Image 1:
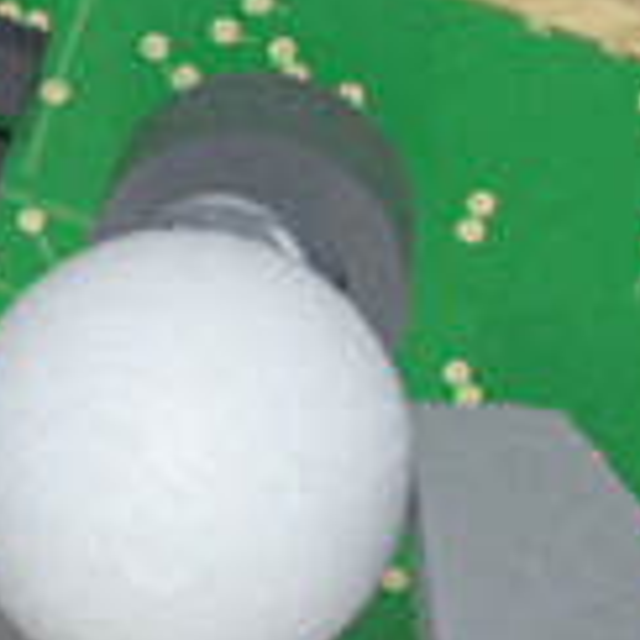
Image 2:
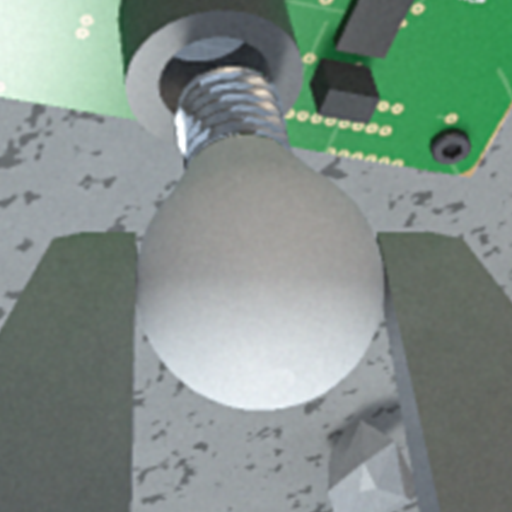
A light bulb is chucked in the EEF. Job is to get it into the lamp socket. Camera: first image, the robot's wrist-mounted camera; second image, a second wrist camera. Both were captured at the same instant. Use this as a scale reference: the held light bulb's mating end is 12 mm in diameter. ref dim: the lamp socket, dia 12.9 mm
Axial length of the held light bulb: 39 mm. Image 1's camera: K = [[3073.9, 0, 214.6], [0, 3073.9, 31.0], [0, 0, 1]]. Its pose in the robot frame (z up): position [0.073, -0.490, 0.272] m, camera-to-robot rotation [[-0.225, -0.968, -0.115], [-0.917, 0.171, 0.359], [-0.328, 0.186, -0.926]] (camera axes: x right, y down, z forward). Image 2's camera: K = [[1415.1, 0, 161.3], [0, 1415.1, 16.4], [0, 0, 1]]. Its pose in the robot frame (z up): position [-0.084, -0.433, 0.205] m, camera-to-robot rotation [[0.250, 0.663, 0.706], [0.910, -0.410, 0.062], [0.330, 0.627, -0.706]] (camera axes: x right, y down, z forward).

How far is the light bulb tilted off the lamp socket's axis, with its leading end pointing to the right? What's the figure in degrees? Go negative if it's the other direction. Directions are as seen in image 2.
1
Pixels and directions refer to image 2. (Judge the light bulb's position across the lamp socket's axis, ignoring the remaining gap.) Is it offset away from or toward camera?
Away
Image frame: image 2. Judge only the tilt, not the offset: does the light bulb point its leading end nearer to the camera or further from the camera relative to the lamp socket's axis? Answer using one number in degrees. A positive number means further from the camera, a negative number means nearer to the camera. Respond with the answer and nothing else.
0
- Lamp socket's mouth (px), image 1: (242,289)
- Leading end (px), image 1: (219,282)
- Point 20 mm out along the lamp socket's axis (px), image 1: (211,418)
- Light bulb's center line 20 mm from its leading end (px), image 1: (192,411)
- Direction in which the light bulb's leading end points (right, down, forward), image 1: [0.08, -0.27, 0.96]
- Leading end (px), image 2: (227,103)
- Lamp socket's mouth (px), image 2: (214,82)
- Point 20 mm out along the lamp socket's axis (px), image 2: (239,207)
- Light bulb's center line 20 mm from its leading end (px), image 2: (250,232)
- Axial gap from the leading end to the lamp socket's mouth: 2.3 mm
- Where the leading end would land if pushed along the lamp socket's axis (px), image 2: (225,90)
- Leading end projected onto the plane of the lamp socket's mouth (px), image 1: (223,269)
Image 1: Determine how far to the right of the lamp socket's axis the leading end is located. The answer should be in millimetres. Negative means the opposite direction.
-1.4
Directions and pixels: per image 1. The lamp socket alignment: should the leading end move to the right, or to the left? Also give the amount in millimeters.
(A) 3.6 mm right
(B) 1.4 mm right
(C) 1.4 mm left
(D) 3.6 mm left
B
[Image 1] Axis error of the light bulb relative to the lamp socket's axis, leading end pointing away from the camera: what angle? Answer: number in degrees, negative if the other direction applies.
1
